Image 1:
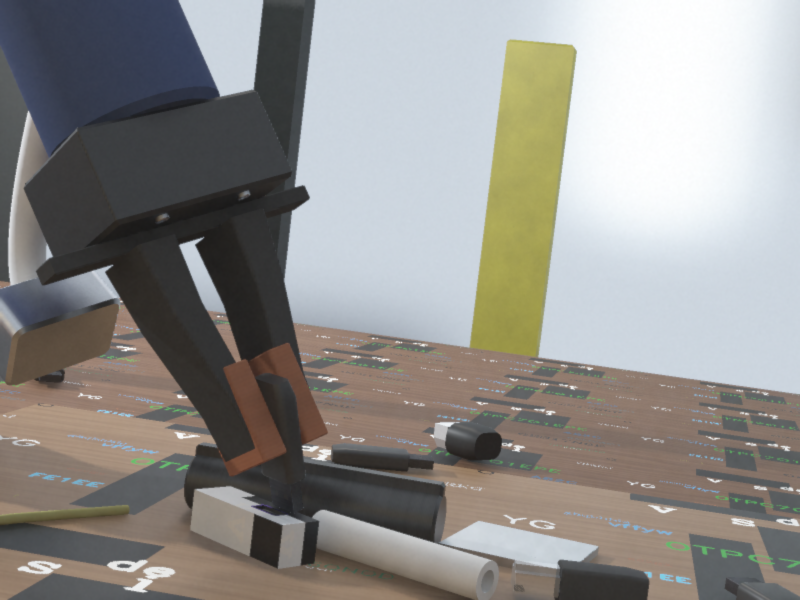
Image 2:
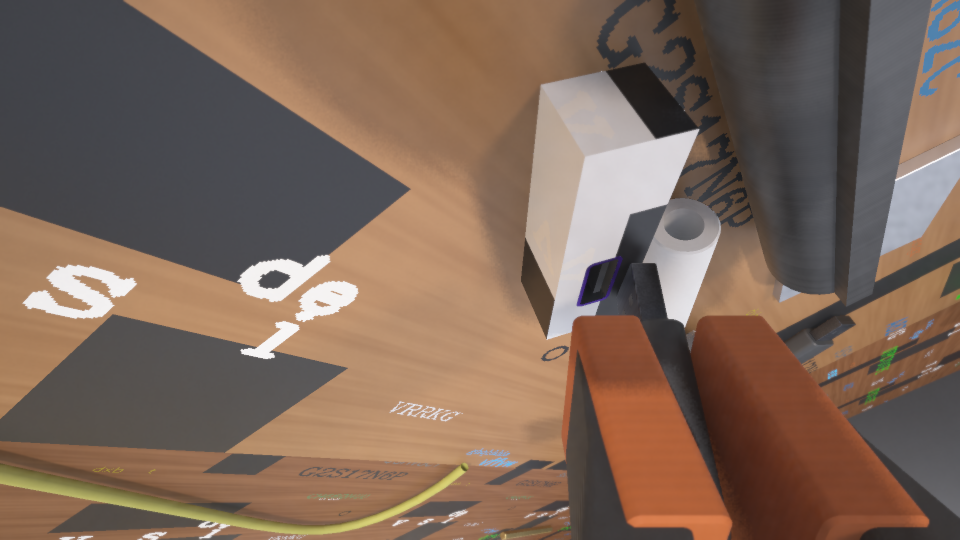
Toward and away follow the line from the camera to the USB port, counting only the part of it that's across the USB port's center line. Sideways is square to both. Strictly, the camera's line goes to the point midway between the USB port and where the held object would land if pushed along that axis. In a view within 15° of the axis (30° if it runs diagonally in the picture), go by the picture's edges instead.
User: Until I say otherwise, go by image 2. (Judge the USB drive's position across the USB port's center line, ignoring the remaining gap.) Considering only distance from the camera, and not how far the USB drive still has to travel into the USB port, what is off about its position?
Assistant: It is too far from the camera
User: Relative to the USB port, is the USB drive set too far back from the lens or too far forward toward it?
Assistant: Too far back from the lens, 4.2 mm.
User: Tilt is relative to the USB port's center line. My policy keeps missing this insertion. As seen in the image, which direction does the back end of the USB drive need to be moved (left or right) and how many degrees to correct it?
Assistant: Right, 17 degrees
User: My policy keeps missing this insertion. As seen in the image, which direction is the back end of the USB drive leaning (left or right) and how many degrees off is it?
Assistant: Left, 17 degrees
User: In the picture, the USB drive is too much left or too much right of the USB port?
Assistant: Too much right
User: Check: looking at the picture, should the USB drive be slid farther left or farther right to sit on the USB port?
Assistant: Farther left
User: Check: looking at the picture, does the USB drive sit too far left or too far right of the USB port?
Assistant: Too far right
